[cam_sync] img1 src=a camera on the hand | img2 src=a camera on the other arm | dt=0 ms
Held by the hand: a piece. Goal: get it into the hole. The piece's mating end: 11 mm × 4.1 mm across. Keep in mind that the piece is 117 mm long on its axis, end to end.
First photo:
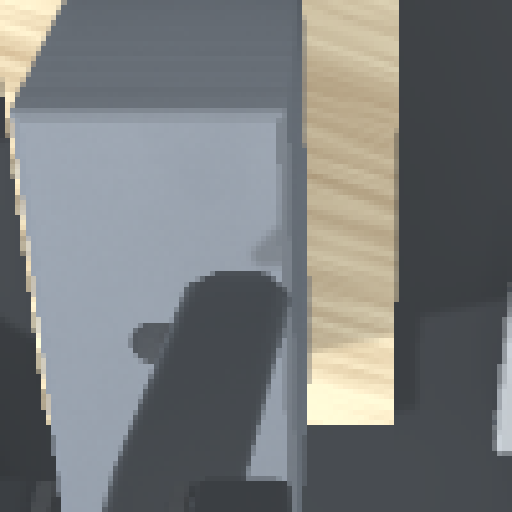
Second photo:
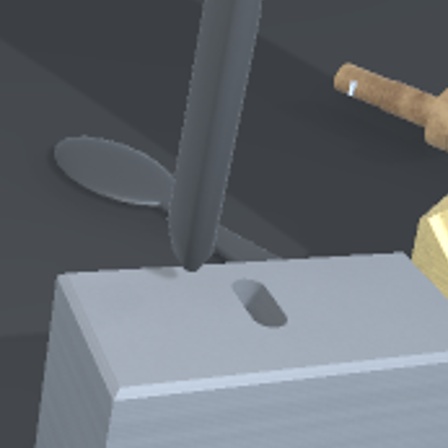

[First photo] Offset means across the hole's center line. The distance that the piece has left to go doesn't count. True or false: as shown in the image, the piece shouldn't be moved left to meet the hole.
False
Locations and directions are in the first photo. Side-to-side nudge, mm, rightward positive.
-5 mm
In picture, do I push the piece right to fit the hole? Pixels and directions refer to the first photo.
No
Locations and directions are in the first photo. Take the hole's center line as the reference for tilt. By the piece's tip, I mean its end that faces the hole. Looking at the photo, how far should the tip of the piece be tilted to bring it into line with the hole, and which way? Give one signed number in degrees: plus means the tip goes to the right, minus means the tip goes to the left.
-5°
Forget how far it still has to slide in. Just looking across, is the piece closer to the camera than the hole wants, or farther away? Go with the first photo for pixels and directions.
closer
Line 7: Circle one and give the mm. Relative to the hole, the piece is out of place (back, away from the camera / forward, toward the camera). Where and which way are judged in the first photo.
Forward, toward the camera, 10 mm
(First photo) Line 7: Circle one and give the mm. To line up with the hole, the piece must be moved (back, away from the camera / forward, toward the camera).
Back, away from the camera, 10 mm
